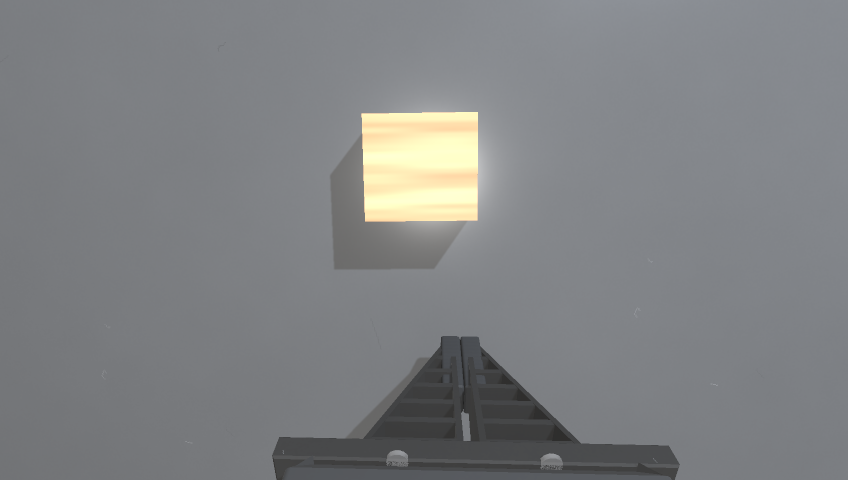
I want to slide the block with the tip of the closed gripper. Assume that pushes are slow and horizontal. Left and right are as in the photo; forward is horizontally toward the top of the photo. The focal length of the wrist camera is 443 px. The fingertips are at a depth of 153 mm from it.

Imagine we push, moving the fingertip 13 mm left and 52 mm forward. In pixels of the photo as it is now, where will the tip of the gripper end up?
(421, 196)

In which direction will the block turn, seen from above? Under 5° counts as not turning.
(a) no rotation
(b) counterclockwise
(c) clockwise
a

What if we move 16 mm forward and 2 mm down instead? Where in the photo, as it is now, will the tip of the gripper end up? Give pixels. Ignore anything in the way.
(459, 302)

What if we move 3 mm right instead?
(469, 348)
